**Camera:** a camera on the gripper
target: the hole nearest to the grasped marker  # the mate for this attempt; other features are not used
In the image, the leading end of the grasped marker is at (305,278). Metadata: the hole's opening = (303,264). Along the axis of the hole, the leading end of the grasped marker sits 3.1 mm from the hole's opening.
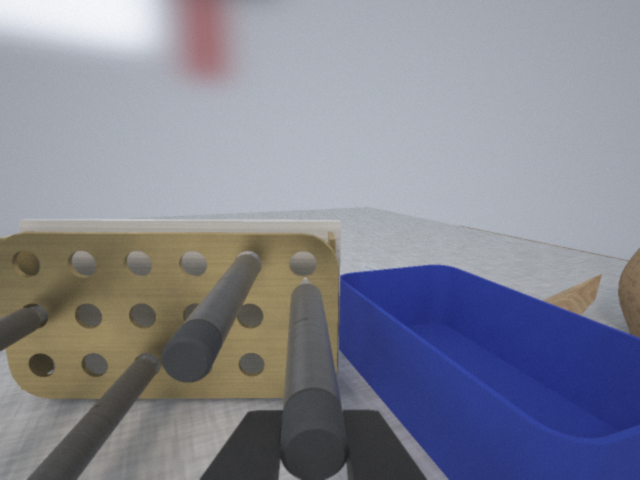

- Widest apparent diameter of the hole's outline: 28 px
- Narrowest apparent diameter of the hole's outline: 26 px
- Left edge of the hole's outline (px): (289,263)
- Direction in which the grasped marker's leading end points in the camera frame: [-0.05, -0.18, 0.98]
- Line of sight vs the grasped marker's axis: 16°
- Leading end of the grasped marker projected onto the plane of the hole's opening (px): (305,276)
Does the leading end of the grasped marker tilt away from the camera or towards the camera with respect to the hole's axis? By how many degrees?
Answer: Away, 2°
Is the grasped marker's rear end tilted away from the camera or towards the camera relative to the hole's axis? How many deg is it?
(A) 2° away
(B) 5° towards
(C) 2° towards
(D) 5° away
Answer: C
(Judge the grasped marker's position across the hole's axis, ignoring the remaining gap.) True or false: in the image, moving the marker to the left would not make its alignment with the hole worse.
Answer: True
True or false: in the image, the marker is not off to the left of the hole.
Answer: True
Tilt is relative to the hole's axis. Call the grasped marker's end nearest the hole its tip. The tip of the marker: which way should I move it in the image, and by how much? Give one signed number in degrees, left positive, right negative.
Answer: -2°
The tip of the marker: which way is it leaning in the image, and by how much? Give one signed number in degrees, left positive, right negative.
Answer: 2°
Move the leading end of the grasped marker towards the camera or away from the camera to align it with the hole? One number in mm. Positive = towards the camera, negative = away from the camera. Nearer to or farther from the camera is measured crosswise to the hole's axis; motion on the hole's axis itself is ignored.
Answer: 6.1
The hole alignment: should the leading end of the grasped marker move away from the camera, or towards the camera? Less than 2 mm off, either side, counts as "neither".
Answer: Towards
